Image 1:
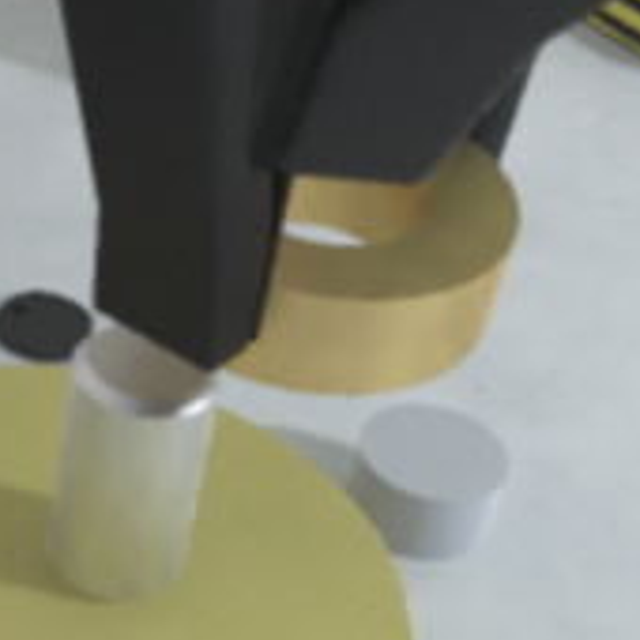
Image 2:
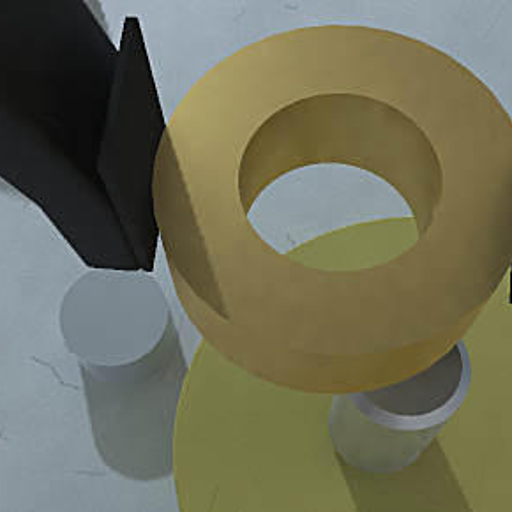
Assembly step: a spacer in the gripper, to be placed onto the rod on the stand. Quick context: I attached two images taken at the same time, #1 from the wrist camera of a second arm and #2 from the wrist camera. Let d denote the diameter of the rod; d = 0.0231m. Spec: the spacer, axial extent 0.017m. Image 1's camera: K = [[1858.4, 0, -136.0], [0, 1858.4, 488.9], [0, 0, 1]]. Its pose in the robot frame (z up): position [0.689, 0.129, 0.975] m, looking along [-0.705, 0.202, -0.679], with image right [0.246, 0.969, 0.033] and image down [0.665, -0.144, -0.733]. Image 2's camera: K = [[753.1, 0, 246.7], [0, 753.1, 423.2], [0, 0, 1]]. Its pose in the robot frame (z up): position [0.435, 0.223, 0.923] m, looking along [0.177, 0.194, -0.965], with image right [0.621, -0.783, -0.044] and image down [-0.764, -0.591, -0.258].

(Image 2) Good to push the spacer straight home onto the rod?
No. Move the spacer 18.2 mm right and 11.7 mm toward the camera. Then push it straight on.

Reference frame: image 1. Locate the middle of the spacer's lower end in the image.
[305, 280]

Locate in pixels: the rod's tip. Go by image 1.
[148, 360]

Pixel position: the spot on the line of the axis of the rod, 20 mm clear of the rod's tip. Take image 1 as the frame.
[167, 253]

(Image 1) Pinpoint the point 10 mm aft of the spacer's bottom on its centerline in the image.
[319, 225]

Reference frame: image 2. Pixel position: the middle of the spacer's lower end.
[330, 239]

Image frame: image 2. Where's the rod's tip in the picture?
[407, 364]

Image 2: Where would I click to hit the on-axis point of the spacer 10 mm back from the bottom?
[335, 206]

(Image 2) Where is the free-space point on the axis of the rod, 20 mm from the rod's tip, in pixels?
[429, 319]

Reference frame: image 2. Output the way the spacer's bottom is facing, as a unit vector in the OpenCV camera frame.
[0.03, 0.27, 0.96]

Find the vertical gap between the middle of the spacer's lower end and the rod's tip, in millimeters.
15.1 mm

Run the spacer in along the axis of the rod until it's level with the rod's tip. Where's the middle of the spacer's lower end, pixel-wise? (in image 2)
[325, 280]

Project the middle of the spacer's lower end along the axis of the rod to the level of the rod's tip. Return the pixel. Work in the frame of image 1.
[287, 358]
